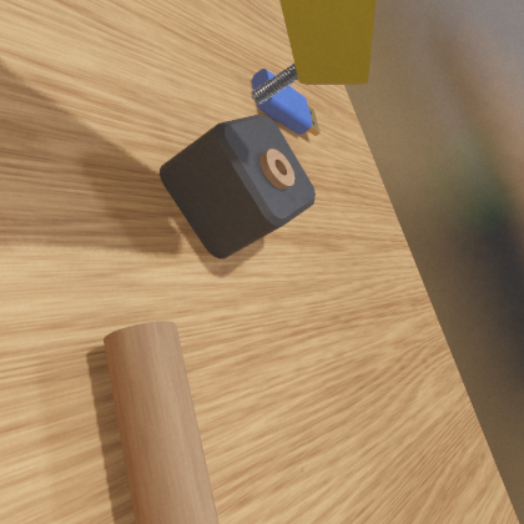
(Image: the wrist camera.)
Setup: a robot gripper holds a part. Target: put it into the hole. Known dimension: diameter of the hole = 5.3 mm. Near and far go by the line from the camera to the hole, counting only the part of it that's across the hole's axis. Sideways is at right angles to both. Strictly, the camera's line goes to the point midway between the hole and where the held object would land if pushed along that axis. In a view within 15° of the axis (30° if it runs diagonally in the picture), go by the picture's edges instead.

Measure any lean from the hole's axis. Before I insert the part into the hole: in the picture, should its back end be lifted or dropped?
Lifted
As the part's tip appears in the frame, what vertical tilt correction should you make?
Tip tilted down
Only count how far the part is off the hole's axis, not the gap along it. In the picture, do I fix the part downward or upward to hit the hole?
Fix it downward in the picture.
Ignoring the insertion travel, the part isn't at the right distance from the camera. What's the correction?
Move it farther from the camera.
